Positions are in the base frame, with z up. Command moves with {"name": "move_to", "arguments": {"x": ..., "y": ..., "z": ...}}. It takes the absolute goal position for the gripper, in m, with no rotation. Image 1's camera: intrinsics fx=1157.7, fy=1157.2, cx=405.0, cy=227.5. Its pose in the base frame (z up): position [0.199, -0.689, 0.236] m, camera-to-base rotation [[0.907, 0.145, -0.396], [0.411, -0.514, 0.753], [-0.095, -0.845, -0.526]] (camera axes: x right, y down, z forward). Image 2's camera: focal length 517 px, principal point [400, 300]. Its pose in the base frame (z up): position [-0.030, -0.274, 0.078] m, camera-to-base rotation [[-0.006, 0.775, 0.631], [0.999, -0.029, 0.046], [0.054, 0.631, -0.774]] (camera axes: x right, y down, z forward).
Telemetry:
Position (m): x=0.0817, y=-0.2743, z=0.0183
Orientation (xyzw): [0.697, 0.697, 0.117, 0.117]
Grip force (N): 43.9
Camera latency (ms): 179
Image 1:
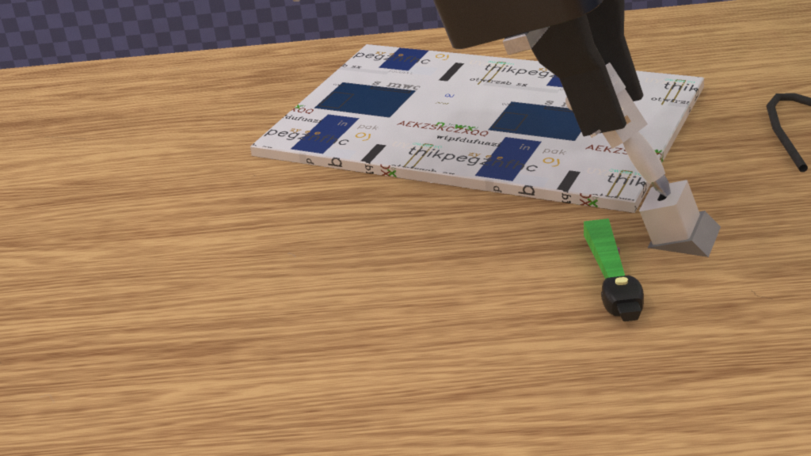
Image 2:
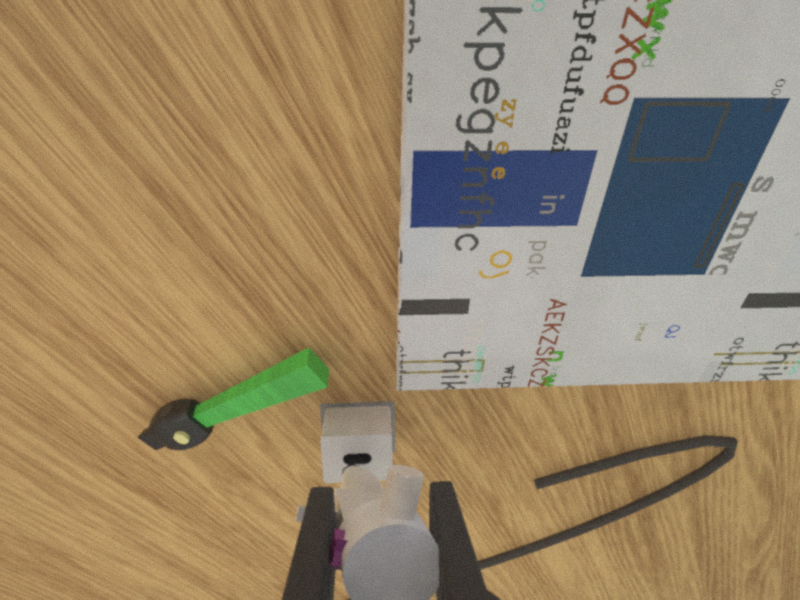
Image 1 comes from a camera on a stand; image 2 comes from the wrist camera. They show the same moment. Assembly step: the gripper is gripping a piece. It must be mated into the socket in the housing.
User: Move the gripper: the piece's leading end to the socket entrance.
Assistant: {"name": "move_to", "arguments": {"x": 0.0795, "y": -0.2729, "z": 0.0170}}
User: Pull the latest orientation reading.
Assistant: [0.697, 0.697, 0.117, 0.117]
